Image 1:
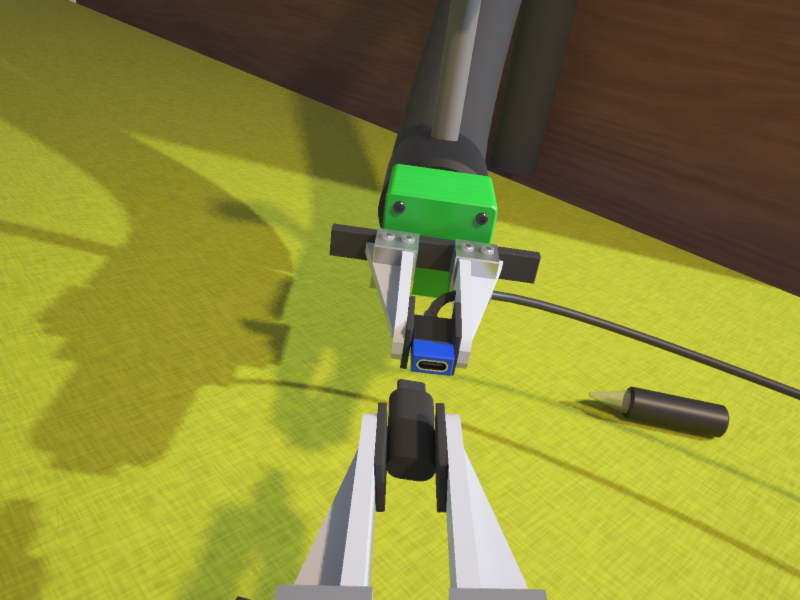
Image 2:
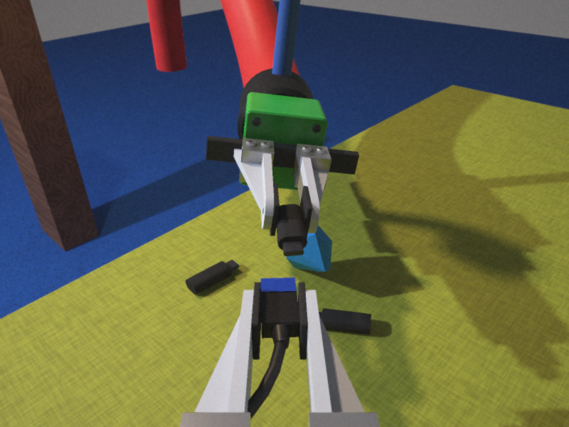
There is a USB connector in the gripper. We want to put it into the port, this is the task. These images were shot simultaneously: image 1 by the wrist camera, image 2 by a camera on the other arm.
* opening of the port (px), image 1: (432, 365)
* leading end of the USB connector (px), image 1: (411, 383)
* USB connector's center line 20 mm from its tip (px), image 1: (411, 431)
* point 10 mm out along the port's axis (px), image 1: (433, 385)
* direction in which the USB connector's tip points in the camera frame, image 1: [0.03, -0.50, 0.86]
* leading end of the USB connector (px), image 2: (293, 253)
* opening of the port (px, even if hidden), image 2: (277, 284)
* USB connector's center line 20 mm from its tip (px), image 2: (290, 226)
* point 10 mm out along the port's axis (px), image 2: (276, 268)
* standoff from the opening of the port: 15 mm
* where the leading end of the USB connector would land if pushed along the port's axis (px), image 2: (296, 276)
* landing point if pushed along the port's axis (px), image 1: (411, 354)

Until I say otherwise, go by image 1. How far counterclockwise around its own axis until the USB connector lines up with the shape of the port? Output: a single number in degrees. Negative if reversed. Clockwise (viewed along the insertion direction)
3.4

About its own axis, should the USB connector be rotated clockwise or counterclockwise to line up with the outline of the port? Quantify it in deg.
3.4° counterclockwise

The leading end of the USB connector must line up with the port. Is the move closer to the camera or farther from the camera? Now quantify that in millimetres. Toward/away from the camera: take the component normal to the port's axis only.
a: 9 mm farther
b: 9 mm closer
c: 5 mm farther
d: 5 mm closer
c

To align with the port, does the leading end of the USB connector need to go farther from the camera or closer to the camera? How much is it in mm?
5 mm farther

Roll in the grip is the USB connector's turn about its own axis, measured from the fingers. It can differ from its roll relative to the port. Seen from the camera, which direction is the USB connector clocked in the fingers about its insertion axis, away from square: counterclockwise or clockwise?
clockwise
